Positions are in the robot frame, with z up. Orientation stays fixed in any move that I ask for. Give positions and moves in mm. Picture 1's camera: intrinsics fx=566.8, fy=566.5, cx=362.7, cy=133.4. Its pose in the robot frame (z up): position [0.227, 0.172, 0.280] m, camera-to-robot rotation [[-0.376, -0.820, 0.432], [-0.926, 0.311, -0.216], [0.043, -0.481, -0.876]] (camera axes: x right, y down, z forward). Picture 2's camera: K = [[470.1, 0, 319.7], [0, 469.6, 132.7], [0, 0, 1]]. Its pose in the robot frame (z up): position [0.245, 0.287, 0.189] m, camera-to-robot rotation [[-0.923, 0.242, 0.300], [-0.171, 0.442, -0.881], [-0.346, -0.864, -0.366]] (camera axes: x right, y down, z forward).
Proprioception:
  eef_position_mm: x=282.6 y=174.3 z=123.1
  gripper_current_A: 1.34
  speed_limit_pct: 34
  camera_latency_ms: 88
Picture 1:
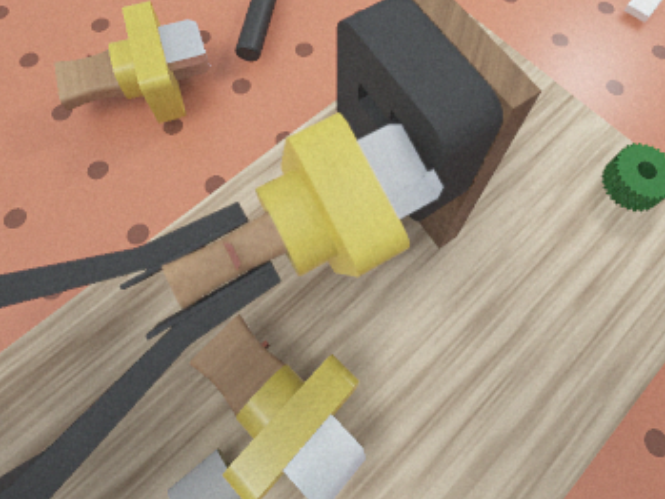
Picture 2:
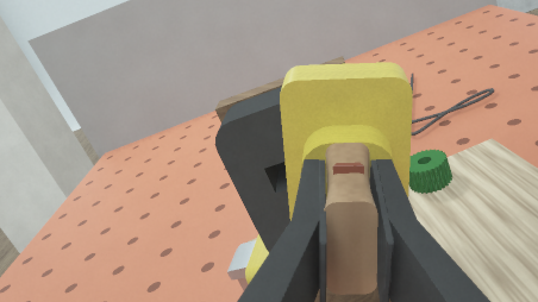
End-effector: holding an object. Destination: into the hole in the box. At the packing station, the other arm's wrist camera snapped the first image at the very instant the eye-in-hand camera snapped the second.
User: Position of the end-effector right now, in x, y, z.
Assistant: x=282.6 y=174.3 z=123.1
